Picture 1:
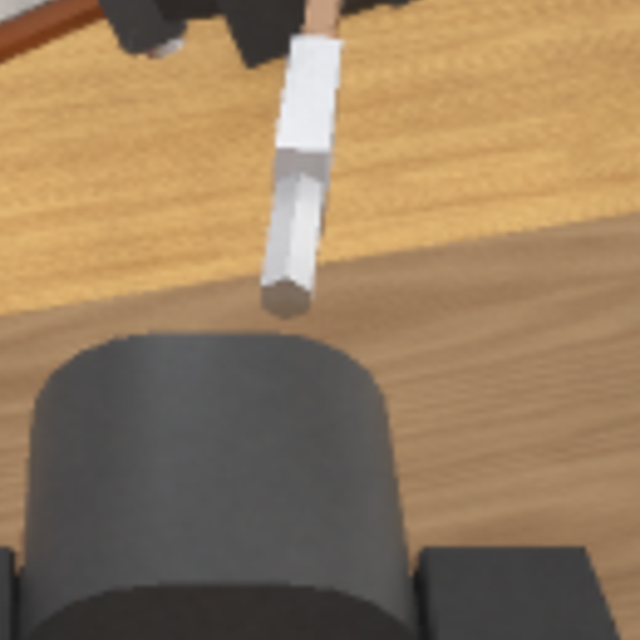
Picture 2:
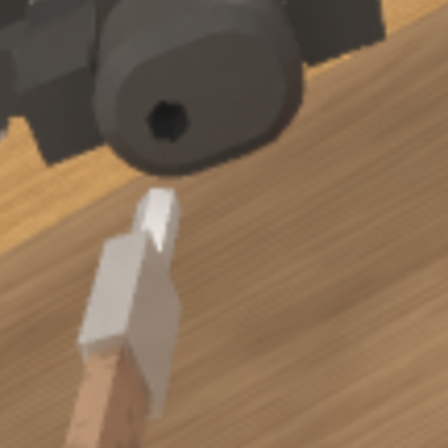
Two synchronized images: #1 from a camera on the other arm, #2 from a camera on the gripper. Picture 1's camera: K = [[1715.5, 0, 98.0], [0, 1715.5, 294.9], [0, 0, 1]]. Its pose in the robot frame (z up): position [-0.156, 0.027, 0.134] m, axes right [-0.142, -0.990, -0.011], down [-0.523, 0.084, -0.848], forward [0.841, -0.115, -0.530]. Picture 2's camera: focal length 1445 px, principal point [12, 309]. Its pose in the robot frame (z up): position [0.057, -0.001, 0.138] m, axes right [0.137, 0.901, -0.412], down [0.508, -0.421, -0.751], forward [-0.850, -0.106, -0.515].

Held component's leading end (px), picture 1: [285, 299]
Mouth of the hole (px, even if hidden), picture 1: [266, 414]
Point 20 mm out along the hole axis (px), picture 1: [251, 210]
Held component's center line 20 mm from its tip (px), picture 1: [306, 138]
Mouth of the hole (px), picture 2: [168, 121]
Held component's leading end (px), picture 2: [160, 204]
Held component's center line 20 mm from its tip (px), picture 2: [133, 320]
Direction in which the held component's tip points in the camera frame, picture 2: [0.19, -0.52, 0.83]
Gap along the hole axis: 14 mm
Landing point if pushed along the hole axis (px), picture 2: [158, 153]
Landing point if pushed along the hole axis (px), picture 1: [299, 446]
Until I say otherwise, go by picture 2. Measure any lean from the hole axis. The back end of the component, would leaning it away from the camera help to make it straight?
No
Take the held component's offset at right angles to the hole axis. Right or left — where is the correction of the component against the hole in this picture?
Right
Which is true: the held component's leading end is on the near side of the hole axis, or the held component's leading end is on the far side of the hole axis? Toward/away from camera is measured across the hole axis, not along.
Far side
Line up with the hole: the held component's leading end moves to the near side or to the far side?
Near side
